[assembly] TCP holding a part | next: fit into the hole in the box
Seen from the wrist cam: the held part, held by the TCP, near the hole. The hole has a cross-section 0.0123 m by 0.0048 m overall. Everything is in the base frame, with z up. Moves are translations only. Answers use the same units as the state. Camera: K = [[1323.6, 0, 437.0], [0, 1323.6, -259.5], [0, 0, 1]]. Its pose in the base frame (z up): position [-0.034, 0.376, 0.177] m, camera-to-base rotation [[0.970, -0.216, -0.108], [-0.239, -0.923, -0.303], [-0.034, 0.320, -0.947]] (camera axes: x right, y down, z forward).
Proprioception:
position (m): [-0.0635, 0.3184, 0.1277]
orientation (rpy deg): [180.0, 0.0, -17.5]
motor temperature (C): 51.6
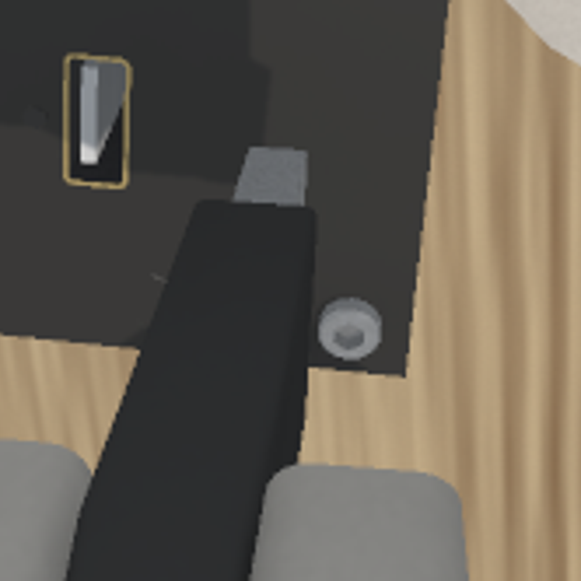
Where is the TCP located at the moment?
[-0.0635, 0.3184, 0.1277]

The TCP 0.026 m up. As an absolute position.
[-0.0635, 0.3184, 0.1537]
